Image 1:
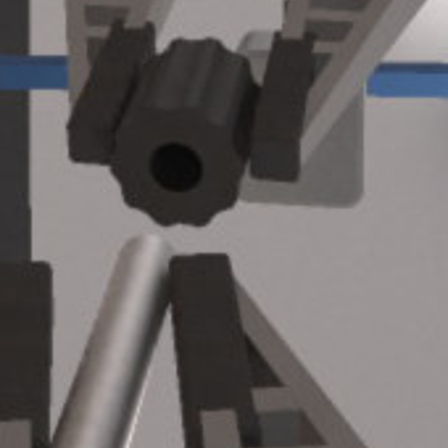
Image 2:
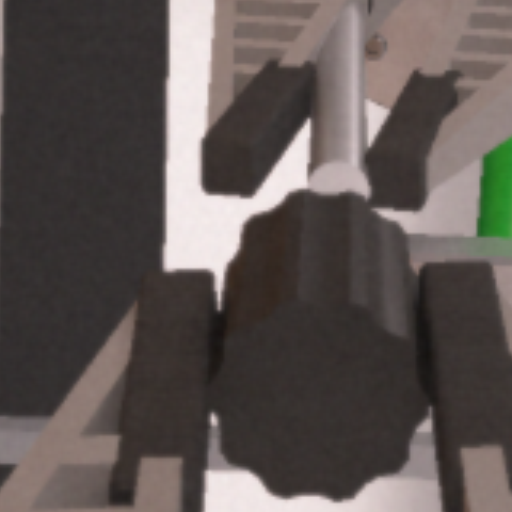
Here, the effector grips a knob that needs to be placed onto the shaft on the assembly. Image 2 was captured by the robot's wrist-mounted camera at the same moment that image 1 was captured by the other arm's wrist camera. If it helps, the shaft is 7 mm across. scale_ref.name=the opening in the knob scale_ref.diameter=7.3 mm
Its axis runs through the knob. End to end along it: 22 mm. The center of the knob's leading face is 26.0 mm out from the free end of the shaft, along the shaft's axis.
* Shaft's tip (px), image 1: (149, 262)
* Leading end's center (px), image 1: (176, 167)
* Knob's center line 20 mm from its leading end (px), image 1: (198, 99)
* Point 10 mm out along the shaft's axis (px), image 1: (164, 214)
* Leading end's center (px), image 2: (321, 277)
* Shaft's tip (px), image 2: (337, 191)
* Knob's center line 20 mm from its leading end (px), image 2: (317, 389)
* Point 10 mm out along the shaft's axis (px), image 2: (337, 230)
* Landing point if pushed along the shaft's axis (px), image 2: (325, 168)
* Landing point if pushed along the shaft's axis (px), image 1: (138, 282)
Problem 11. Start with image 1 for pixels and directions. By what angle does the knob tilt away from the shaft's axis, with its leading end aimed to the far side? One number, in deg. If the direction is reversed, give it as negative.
0
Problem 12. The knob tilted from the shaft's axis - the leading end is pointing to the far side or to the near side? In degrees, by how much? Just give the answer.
0 deg
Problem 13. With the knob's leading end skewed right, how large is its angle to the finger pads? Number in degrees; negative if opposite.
+2
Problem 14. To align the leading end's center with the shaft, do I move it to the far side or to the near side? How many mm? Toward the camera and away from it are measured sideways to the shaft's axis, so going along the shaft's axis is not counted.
Near side, 3.0 mm
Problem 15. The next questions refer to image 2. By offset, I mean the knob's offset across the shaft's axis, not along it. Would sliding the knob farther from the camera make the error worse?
No
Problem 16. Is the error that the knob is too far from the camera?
No
